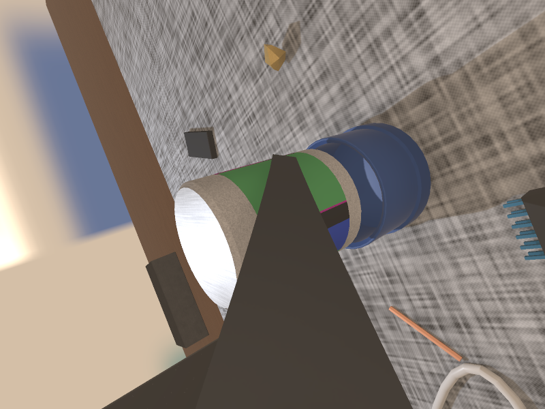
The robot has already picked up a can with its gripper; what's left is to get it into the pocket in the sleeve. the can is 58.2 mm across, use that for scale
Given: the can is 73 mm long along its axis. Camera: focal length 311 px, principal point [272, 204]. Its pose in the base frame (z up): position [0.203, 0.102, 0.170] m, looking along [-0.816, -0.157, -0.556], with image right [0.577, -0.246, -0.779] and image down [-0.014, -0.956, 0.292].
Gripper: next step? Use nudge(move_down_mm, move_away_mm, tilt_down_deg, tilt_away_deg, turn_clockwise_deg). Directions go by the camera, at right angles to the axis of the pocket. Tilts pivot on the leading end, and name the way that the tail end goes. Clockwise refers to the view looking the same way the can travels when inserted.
nudge(0.6, -0.4, 0, 0, 0)
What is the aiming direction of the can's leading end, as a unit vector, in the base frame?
[0.00, 0.00, -1.00]
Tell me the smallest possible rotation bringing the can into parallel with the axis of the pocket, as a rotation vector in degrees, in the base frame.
[0, 0, 0]
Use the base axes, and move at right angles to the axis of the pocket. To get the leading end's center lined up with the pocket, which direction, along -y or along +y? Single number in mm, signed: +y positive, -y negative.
-0.5
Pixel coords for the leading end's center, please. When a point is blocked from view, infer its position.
[319, 200]
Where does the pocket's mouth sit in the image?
[334, 195]
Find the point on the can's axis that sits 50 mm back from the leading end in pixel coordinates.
[245, 230]
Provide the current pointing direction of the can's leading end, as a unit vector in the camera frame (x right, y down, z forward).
[0.78, -0.29, 0.56]
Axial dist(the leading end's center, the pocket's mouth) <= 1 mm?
No
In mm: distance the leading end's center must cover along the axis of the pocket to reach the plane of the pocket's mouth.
11.6 mm
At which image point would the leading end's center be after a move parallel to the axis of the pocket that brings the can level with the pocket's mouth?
[333, 194]
